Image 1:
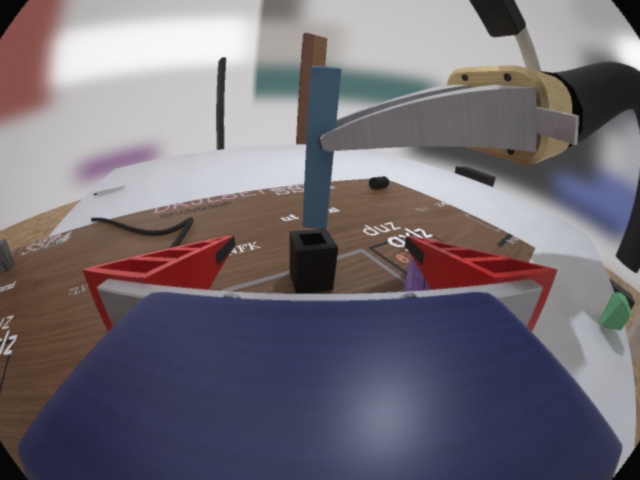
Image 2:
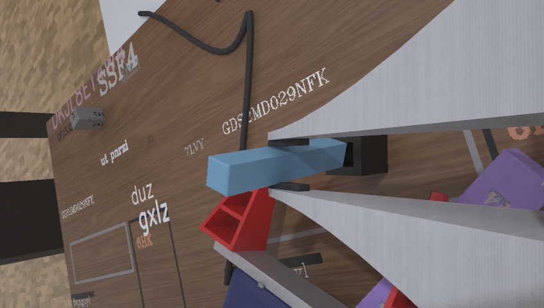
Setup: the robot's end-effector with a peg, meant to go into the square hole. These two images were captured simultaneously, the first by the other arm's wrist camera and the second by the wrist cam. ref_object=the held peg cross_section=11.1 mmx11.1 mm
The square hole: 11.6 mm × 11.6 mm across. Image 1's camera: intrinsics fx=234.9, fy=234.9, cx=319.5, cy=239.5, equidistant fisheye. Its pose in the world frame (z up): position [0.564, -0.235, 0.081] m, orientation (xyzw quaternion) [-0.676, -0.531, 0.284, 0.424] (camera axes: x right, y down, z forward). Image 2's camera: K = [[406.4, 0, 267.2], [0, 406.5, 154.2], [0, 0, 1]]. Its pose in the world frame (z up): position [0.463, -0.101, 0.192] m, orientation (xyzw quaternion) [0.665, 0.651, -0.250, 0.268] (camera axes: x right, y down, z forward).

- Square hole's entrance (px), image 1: (312, 238)
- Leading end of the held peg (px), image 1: (314, 223)
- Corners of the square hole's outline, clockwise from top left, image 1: (298, 234), (320, 232), (327, 243), (303, 245)
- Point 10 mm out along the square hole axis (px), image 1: (313, 220)
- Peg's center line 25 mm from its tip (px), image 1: (318, 173)
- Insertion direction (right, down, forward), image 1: [-0.07, 0.88, 0.48]
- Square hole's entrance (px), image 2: (342, 154)
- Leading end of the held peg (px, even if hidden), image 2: (335, 151)
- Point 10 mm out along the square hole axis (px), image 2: (330, 155)
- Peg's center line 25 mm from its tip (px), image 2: (300, 158)
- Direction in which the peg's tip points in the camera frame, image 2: [0.69, -0.12, 0.71]
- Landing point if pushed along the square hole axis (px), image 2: (344, 151)
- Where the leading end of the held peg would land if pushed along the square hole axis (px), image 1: (314, 237)
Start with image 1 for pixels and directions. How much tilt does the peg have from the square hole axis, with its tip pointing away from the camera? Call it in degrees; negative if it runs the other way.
6
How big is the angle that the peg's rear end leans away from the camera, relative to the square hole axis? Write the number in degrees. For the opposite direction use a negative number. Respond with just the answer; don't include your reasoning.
-6
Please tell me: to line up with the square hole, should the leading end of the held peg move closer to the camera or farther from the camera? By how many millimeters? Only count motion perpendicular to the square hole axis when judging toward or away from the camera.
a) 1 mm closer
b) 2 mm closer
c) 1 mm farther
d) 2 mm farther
b
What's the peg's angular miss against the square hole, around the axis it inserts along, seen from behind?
17 degrees clockwise
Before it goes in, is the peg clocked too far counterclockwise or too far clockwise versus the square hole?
clockwise
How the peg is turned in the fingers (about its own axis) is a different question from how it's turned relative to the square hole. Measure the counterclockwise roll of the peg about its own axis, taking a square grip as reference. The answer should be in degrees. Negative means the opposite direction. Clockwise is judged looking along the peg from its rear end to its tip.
-17
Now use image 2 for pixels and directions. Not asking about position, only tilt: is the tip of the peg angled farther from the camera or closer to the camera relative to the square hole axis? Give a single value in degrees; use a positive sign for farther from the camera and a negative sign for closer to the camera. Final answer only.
-2
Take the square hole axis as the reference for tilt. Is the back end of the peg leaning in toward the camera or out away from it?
away
